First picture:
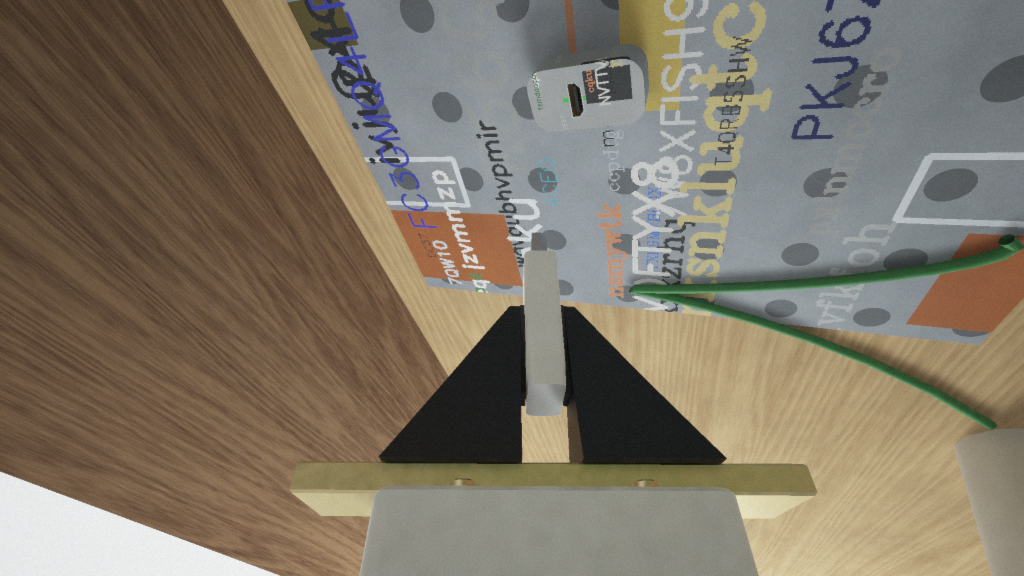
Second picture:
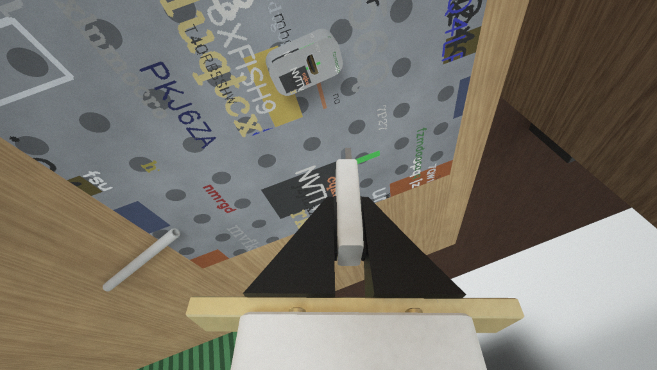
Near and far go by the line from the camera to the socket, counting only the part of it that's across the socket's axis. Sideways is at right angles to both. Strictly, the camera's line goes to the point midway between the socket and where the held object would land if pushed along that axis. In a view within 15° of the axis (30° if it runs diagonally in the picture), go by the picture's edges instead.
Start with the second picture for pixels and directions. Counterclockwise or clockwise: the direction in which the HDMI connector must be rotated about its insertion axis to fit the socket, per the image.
counterclockwise
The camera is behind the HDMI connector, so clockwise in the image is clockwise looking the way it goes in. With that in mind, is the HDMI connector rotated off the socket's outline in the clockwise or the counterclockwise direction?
It's rotated off in the clockwise direction.
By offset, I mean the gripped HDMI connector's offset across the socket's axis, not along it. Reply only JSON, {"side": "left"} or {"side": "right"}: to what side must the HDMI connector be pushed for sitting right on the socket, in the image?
{"side": "right"}
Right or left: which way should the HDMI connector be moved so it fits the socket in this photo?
right
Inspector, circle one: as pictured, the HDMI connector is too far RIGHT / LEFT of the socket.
Left
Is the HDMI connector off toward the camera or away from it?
toward
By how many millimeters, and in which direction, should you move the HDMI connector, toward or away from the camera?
3.3 mm away from the camera
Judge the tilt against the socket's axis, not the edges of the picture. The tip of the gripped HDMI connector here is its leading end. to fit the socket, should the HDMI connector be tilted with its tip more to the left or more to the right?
left
